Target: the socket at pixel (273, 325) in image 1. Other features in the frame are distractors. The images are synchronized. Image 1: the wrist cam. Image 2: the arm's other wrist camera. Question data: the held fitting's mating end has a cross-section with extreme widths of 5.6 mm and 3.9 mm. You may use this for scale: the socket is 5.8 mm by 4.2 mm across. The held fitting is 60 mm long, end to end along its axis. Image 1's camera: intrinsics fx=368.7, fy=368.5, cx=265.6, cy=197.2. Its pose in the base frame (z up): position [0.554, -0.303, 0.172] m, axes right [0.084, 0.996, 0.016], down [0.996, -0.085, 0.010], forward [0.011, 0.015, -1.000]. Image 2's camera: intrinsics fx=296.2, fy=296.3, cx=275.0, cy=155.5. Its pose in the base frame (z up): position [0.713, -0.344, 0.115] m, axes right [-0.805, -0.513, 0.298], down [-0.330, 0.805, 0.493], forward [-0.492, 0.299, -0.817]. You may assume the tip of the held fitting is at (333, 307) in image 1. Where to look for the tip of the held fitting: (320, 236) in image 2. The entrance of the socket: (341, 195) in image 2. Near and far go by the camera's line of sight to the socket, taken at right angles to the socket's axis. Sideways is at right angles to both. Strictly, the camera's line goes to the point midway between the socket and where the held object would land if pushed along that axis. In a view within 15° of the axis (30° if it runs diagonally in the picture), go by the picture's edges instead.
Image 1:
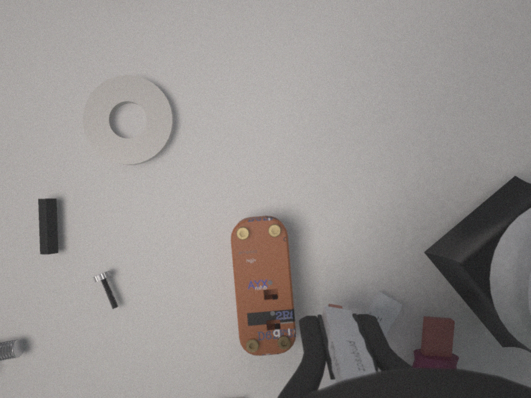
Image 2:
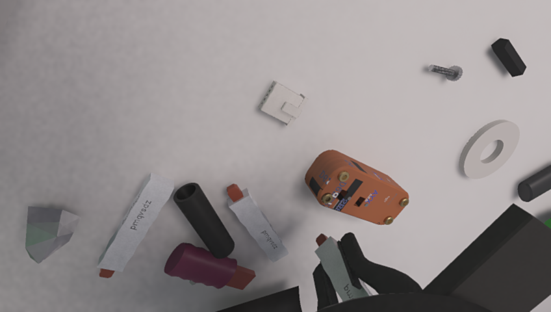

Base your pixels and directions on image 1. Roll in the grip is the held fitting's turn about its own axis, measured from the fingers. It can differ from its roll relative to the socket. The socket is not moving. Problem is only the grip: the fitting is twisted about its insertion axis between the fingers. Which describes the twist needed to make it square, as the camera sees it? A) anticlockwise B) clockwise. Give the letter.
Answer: A
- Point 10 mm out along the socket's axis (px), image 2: (352, 208)
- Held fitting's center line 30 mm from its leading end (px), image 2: (347, 281)

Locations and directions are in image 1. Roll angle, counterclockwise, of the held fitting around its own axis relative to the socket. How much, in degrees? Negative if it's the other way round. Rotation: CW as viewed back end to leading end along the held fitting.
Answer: -14

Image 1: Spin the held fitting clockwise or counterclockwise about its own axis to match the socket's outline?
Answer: Counterclockwise
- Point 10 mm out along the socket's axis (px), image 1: (274, 334)

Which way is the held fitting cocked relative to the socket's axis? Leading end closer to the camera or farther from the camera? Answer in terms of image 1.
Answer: Closer

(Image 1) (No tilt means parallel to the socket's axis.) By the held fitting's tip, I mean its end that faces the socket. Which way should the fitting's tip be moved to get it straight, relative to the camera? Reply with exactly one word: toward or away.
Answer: away
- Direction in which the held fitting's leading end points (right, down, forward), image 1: [0.05, -0.12, 0.99]
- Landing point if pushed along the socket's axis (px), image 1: (333, 307)
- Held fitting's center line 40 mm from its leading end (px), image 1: (350, 360)
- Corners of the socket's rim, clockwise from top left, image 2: (342, 189), (348, 192), (341, 201), (335, 198)

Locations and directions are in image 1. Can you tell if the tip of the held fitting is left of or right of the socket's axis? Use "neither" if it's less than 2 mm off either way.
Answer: Right

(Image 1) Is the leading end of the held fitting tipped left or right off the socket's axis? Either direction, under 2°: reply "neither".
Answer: Right

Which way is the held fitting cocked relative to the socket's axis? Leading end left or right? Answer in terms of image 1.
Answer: Right
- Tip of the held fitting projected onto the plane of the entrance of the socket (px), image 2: (319, 236)

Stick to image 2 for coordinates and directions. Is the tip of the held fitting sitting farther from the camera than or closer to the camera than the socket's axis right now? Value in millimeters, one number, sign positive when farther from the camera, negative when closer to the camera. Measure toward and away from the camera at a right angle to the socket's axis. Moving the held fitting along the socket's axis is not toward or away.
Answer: 17

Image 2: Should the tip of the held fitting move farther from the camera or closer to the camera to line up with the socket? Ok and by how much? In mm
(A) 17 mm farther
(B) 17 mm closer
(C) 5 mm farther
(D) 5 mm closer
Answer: B
